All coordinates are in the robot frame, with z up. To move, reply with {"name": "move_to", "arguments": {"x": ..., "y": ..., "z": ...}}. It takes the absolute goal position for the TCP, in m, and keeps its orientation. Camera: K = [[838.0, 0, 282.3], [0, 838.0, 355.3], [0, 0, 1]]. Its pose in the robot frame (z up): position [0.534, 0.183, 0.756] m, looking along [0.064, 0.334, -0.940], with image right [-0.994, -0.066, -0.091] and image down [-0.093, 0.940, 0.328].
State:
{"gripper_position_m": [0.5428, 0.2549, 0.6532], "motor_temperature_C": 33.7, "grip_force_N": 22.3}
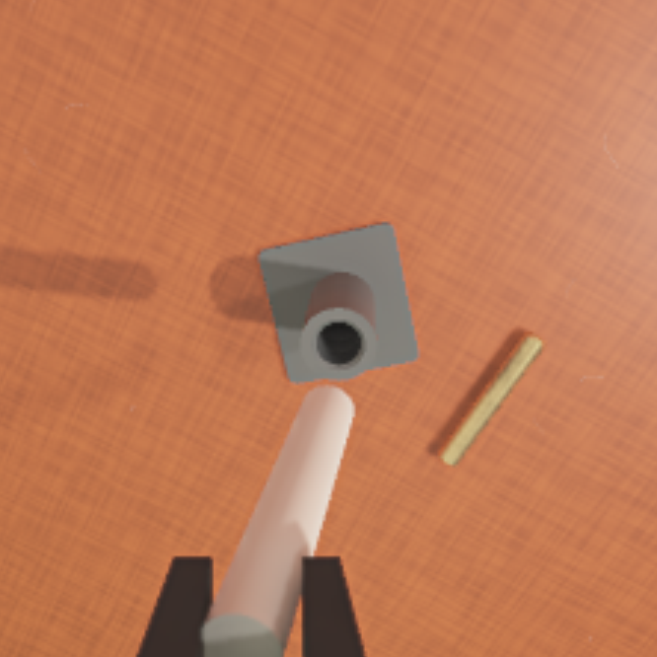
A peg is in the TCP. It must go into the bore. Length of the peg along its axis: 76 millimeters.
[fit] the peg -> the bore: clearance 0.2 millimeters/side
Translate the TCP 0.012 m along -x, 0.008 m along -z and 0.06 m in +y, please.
{"name": "move_to", "arguments": {"x": 0.5308, "y": 0.3149, "z": 0.6452}}
